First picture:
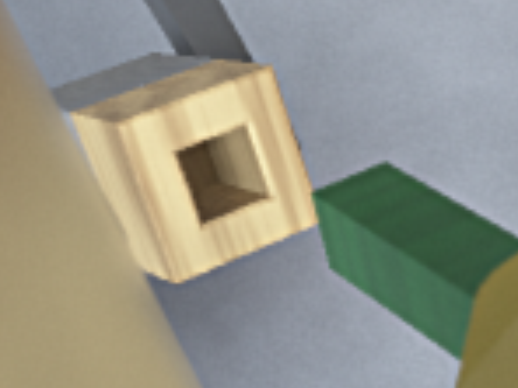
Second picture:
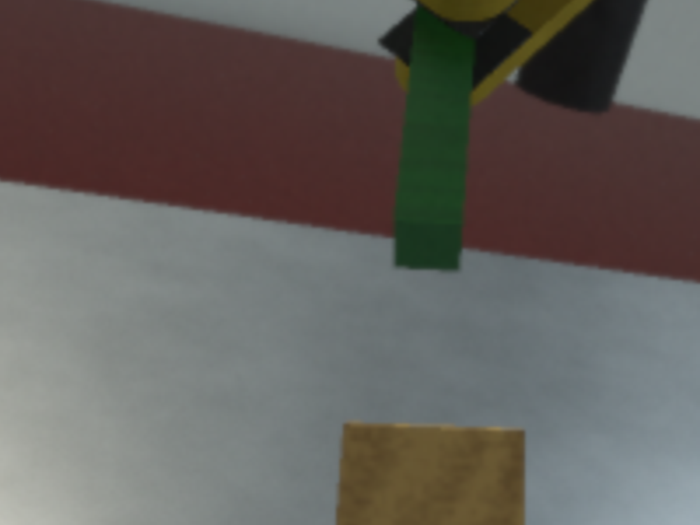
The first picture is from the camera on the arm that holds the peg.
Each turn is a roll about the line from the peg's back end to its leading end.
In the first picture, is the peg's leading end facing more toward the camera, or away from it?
away
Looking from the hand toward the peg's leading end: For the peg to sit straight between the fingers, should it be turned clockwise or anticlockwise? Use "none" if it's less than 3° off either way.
anticlockwise
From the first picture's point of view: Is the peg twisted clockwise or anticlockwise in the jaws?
clockwise
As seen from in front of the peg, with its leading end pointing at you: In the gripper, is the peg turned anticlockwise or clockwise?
anticlockwise
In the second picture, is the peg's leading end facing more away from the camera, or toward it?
toward
